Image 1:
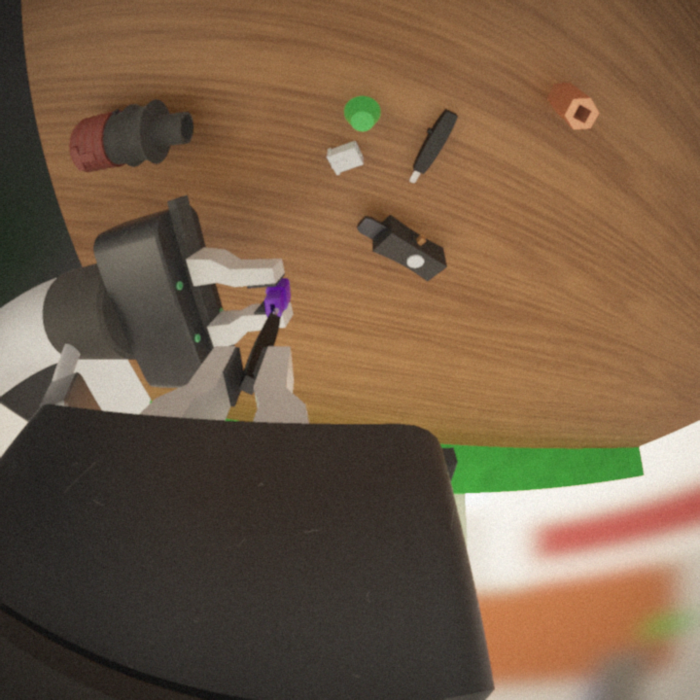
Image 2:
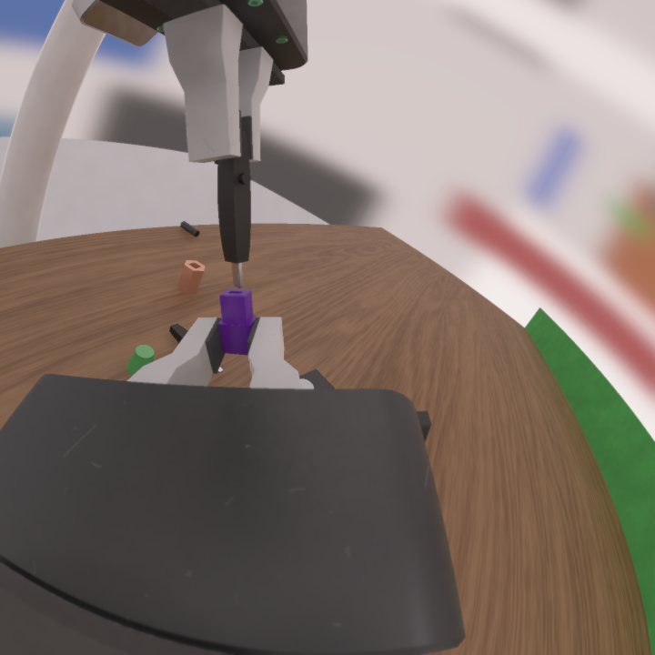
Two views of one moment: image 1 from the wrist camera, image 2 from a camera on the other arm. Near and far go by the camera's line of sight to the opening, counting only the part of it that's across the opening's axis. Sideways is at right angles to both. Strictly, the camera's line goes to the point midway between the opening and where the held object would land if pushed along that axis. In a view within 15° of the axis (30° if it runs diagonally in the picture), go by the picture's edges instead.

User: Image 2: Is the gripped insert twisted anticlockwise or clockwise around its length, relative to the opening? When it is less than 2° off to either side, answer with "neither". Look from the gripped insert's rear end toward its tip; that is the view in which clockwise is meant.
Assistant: clockwise
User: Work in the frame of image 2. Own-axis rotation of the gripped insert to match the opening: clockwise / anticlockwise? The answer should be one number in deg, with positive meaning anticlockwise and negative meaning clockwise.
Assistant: +32
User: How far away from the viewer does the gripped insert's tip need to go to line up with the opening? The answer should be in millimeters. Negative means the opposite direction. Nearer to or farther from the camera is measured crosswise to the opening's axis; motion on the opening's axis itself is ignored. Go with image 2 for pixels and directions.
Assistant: -2
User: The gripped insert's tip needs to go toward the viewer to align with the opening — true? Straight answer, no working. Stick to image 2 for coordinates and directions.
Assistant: yes
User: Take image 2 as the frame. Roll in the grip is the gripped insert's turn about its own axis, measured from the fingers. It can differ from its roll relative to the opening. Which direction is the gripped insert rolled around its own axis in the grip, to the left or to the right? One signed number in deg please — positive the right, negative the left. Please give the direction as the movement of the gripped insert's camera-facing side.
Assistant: -31
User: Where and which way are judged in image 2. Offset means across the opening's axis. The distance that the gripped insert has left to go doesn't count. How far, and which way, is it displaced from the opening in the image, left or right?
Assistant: 1 mm right
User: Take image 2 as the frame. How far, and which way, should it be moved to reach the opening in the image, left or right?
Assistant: 1 mm left
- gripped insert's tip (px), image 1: (276, 310)
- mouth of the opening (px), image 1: (272, 308)
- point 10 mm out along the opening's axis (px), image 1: (269, 318)
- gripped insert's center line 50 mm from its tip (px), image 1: (254, 371)
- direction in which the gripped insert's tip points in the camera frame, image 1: [-0.01, -0.55, 0.83]
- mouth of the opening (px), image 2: (235, 292)
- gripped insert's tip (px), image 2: (238, 287)
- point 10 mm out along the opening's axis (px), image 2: (233, 267)
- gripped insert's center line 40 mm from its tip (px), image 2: (233, 182)
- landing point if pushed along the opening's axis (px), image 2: (238, 290)
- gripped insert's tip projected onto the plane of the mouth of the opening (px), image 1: (276, 309)
